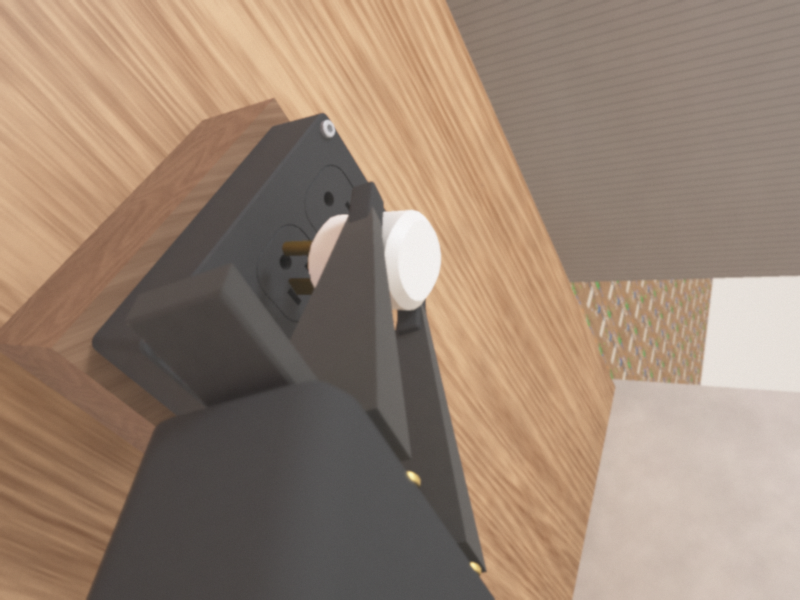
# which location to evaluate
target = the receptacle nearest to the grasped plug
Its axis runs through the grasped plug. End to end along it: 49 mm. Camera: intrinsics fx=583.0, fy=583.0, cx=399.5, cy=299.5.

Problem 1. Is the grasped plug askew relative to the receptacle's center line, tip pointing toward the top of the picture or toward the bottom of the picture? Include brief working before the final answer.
Tip at (294,262)
30 mm back along its center line: (367,261)
If it were straight, that would be at (364,257)
The difference has a component of 3.7 px toward the bottom of the picture
At about 3.3 px/mm, that's 3.7 / 3.3 = 1.1 mm
Its back end leans asin(1.1 / 30) = 2° that way, so its tip points toward the top of the picture
Answer: Up

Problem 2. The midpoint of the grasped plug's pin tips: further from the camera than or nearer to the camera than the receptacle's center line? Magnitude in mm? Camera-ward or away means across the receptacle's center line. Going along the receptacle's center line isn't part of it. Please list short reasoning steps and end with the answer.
Tip at (294,262), receptacle at (295,273)
Gap along the axis ≈ 8.6 mm
Pushed straight in, it lands at (277,263)
Its miss has a component of 17.1 px nearer to the camera
Scale that way ≈ 2.14 px/mm
Offset = 17.1 / 2.14 = 8.0 mm
Answer: 8.0 mm nearer

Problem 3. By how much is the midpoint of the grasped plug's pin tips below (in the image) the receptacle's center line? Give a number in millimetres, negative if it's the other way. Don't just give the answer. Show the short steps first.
Tip at (294,262), receptacle at (295,273)
Gap along the axis ≈ 8.6 mm
Pushed straight in, it lands at (277,263)
Its miss has a component of 11.5 px toward the top of the picture
Scale that way ≈ 2.88 px/mm
Offset = 11.5 / 2.88 = 4.0 mm
Answer: -4.0

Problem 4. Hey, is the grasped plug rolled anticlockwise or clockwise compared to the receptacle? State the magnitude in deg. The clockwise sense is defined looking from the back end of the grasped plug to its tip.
3 degrees clockwise

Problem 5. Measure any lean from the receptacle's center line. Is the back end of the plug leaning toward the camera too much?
No
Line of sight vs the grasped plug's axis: 47 degrees
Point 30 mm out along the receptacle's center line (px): (360,270)
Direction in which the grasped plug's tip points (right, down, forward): [-0.84, -0.02, 0.54]
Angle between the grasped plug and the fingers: 65 degrees
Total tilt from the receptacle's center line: 4 degrees
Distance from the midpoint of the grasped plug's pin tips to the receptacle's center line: 8.9 mm
